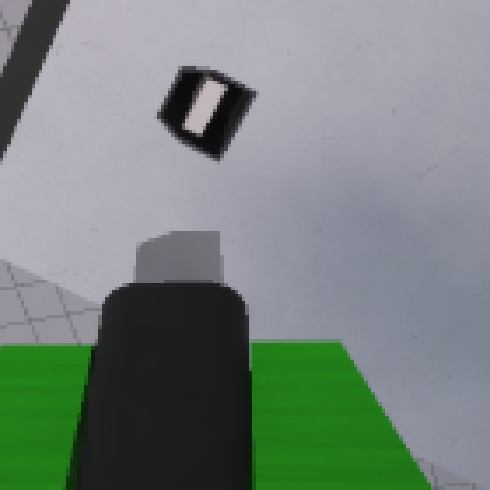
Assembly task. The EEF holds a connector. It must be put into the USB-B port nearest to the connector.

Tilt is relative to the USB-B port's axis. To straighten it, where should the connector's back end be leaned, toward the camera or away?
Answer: It should be leaned toward the camera.
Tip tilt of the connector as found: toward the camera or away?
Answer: As found, the tip is tilted 3° toward the camera.
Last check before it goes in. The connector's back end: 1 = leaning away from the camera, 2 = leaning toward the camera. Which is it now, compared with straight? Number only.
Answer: 1
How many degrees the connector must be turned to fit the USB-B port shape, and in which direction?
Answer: 28° clockwise
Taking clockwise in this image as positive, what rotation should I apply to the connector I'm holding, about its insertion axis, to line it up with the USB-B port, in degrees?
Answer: +28°
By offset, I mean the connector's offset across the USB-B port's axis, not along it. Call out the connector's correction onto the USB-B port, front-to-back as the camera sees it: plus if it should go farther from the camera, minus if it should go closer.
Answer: -4 mm
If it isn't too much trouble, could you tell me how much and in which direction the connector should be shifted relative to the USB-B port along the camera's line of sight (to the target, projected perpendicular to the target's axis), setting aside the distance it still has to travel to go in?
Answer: 4 mm toward the camera
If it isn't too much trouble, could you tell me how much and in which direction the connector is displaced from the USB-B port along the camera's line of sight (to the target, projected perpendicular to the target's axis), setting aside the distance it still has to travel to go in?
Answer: 4 mm away from the camera
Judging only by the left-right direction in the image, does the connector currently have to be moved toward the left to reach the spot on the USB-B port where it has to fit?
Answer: Yes
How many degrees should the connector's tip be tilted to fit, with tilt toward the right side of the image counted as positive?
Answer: 7°
